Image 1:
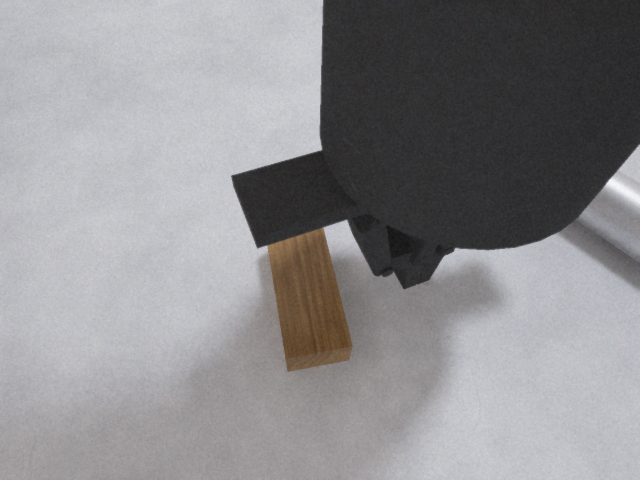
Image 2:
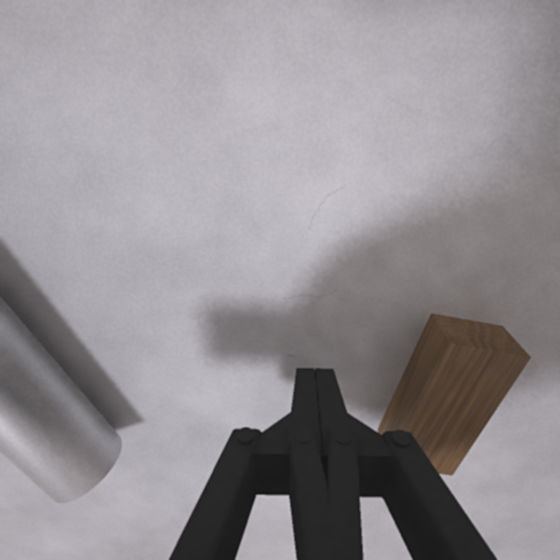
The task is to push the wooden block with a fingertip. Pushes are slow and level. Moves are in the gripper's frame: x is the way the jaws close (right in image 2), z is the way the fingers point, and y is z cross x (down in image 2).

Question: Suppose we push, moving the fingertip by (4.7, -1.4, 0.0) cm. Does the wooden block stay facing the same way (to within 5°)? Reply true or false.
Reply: false

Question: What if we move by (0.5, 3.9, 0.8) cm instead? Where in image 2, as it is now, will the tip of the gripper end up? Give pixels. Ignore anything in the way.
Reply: (320, 442)
